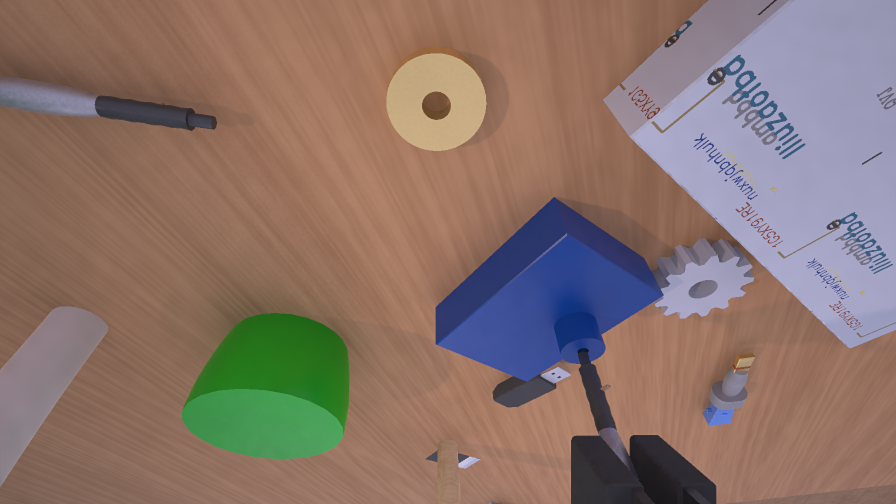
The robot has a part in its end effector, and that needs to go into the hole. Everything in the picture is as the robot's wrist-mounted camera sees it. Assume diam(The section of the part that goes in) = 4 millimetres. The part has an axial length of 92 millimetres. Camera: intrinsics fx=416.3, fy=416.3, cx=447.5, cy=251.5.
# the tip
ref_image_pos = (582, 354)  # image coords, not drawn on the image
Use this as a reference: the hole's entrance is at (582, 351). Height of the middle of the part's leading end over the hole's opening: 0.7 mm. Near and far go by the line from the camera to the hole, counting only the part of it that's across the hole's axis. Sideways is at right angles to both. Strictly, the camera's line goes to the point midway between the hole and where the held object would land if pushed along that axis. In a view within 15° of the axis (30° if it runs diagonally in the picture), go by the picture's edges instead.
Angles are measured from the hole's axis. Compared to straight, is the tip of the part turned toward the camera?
No

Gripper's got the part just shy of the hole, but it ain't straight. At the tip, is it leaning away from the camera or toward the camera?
Away

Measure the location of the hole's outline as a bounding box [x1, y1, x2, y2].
[577, 348, 588, 354]

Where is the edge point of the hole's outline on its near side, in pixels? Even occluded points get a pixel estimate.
(582, 348)

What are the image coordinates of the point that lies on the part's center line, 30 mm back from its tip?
(606, 429)

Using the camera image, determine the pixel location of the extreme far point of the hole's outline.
(583, 354)

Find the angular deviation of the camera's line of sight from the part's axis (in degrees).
56°

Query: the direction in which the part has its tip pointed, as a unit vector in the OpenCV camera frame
[-0.02, -0.64, 0.77]

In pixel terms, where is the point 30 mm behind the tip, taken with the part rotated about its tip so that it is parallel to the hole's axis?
(605, 431)

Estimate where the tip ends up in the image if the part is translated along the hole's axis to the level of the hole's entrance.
(582, 353)

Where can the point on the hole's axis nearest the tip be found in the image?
(583, 352)
